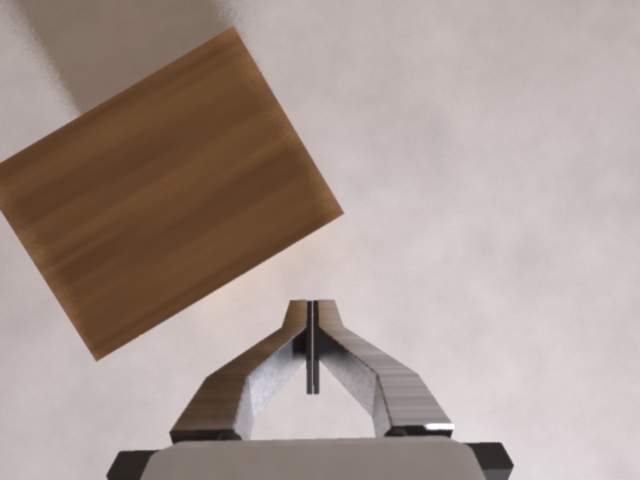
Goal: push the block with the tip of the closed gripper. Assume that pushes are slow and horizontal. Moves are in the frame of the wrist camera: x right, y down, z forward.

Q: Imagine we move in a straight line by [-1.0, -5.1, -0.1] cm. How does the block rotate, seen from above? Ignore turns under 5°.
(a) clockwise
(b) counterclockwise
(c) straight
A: b
